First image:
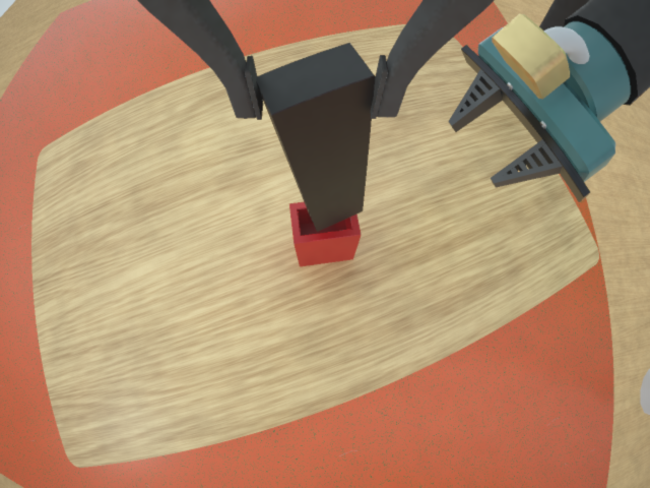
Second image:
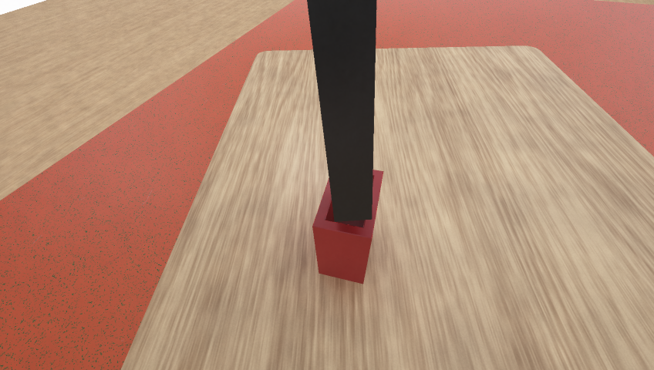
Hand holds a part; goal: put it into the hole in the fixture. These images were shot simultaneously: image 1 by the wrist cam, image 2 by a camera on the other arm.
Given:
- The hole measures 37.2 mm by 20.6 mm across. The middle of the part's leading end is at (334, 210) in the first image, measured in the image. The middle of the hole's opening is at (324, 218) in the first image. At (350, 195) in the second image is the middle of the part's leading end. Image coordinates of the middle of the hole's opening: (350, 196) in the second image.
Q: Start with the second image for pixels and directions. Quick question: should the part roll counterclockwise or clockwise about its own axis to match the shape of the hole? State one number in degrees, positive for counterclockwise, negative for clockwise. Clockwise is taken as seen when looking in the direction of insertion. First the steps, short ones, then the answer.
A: Across its bottom, its midline runs from (333, 196) to (367, 194)
Matched to the hole, that would run from (334, 193) to (367, 197)
So it's rolled about 15° counterclockwise
=> -15
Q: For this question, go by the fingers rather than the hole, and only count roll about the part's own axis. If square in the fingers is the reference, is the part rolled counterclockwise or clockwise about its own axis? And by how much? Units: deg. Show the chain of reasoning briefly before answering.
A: Across its bottom, its midline runs from (333, 196) to (367, 194)
Square in the fingers, that would run from (334, 192) to (367, 199)
So it's rolled about 23° counterclockwise
=> counterclockwise, 23 degrees
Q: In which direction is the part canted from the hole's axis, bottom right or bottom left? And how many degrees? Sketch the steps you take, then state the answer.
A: Bottom at (350, 195)
50 mm back along its center line: (345, 109)
If it were straight, that would be at (355, 117)
The difference has a component of 9.8 px left
At about 2.51 px/mm, that's 9.8 / 2.51 = 3.9 mm
Its rear end leans asin(3.9 / 50) = 4° that way, so its bottom points right
=> right, 4 degrees
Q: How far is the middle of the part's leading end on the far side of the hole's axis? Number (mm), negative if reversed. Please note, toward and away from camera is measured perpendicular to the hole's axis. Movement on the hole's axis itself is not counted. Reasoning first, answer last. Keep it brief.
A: The second image: bottom at (350, 195), hole at (350, 196)
The first image: bottom at (334, 210), hole at (324, 218)
Let g be the gap along the axis, d the offset away from the second image's camera, and s the offset to the right in the second image
s ≈ -0.1 mm
In the second image it looks 0.3 mm out along the axis: 0.61 g + 0.79 d = 0.3
In the first image it looks 7.0 mm across the axis (right is positive): -0.95 d - 0.31 s = 7.0
Solving: g = 10.0 mm, d = -7.3 mm
=> -7.3
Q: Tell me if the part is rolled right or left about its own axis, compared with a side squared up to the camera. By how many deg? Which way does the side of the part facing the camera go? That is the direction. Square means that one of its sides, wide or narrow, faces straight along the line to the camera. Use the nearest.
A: right, 2 degrees
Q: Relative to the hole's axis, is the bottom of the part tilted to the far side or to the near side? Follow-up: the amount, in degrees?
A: near side, 7 degrees
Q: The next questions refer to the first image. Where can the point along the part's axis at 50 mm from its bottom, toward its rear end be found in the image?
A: (330, 182)
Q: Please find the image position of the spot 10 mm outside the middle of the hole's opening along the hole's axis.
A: (324, 213)
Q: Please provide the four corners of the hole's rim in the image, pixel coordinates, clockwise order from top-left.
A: (297, 209), (347, 202), (352, 228), (300, 235)
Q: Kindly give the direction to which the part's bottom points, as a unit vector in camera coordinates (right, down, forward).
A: [0.07, 0.21, 0.97]
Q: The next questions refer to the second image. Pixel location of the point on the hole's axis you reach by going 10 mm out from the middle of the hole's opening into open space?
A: (351, 185)
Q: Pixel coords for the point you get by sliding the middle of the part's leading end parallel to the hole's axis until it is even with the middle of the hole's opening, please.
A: (350, 206)
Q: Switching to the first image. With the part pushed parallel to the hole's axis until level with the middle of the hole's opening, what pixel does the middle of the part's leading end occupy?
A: (334, 216)
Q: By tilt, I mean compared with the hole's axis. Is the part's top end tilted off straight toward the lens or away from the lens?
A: Toward the lens, 7 degrees.
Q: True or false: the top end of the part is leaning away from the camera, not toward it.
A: False
